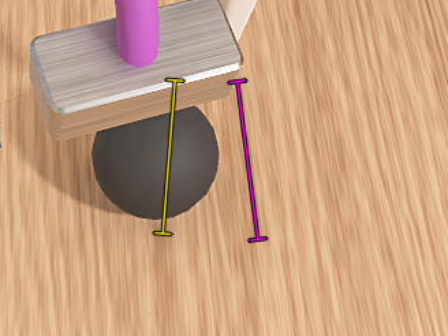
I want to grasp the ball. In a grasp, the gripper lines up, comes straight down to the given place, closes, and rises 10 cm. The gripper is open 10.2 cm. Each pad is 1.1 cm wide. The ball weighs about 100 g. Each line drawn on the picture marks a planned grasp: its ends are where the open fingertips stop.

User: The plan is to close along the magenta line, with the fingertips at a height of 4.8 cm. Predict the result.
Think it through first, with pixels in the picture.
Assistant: Open fingertips: [237, 81] and [257, 239]
Way in: clear.
Between the pads: nothing. They close 1.0 cm to the side of it.
Answer: The fingers miss it, and close on air.
